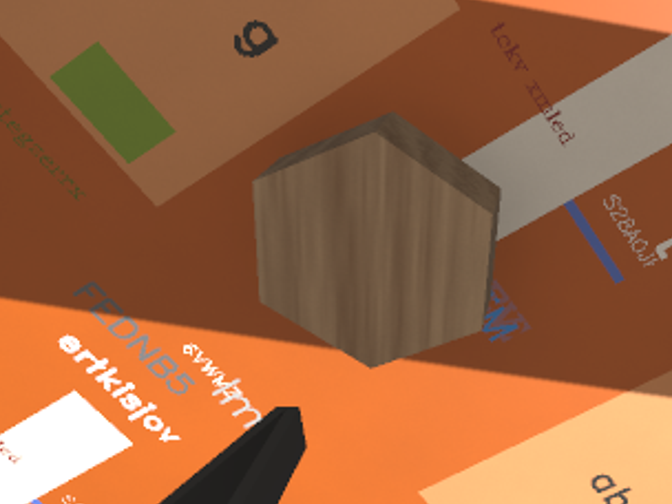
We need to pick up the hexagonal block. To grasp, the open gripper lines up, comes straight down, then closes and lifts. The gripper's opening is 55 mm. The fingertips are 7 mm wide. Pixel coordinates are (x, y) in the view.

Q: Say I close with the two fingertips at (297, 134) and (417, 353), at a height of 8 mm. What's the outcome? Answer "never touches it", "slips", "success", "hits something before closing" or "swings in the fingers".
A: success
